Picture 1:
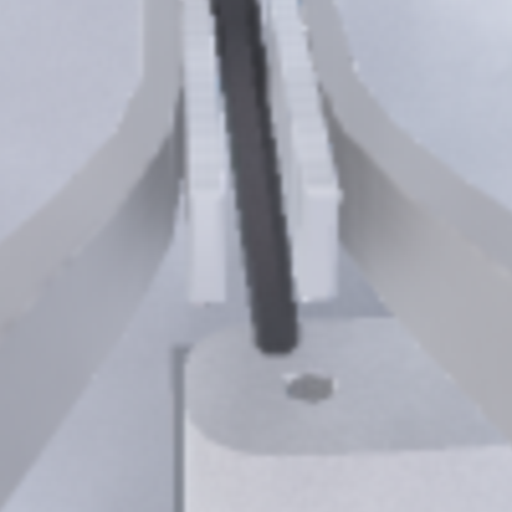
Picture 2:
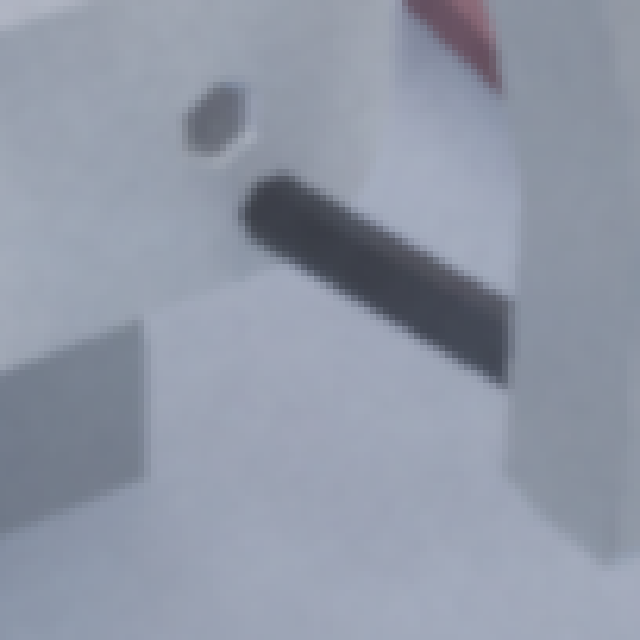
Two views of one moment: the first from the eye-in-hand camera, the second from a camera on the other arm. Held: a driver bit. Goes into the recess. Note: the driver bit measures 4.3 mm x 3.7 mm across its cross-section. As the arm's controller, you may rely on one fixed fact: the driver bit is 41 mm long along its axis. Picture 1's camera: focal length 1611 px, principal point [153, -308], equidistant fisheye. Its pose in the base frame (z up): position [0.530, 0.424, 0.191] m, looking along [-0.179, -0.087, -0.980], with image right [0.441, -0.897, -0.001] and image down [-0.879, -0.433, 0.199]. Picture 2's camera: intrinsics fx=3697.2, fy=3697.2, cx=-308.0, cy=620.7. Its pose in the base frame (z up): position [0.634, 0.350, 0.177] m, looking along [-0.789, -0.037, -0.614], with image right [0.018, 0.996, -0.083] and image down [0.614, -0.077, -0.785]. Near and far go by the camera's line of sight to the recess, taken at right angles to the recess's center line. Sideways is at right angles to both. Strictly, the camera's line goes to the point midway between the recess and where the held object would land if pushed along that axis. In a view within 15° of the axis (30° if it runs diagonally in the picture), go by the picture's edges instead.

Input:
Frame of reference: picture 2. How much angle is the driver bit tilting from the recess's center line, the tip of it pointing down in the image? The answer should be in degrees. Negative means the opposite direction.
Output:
5

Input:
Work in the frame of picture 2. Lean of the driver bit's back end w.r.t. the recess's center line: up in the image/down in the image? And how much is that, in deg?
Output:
up, 5 degrees

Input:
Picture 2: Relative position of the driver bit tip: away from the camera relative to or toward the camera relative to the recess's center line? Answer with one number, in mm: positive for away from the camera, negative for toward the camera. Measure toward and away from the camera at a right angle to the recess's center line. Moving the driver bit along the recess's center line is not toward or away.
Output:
6.0

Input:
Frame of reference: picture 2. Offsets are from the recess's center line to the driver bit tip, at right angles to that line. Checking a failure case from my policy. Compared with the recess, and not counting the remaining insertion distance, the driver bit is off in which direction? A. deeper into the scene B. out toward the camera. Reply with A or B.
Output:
A

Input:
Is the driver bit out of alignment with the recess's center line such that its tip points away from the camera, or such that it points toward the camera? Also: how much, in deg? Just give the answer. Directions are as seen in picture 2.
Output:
toward, 5 degrees

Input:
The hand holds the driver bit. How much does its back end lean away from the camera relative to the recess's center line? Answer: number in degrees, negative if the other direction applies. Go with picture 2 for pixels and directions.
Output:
5

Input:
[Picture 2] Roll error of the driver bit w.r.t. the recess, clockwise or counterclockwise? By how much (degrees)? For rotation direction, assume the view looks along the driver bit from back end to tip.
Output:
counterclockwise, 22 degrees

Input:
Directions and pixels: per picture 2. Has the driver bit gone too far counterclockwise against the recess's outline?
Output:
Yes
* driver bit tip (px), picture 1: [277, 346]
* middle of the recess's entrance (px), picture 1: [311, 384]
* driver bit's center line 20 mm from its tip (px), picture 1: [254, 162]
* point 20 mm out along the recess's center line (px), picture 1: [318, 195]
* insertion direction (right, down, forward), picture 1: [0.01, 0.98, 0.20]
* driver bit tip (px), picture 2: [263, 204]
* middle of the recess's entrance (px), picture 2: [221, 125]
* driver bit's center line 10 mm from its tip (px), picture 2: [388, 275]
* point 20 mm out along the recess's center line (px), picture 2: [444, 288]
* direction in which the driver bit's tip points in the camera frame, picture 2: [-0.57, -0.46, 0.68]
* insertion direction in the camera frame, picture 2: [-0.47, -0.51, 0.72]
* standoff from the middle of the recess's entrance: 0.4 mm
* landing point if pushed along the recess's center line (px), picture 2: [259, 201]
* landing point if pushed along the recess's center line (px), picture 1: [277, 349]

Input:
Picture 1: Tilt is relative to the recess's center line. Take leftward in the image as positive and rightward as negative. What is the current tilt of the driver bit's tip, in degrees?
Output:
-7°

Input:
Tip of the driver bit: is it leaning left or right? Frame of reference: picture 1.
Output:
Right.

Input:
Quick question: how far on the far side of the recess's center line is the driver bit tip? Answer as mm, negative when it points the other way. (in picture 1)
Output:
5.6

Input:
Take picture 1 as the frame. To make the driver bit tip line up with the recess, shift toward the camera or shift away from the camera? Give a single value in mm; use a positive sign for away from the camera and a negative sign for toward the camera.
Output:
-5.6
